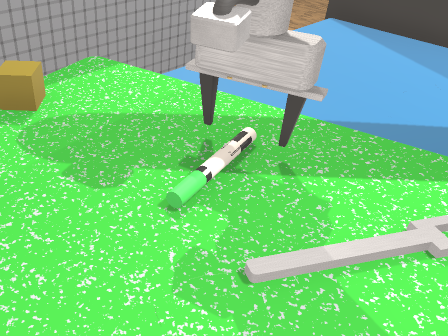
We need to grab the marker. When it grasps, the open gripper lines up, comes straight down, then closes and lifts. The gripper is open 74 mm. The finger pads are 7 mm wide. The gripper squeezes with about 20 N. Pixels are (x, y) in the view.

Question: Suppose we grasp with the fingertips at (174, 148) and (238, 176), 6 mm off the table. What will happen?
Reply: It's held firmly, and lifts cleanly.
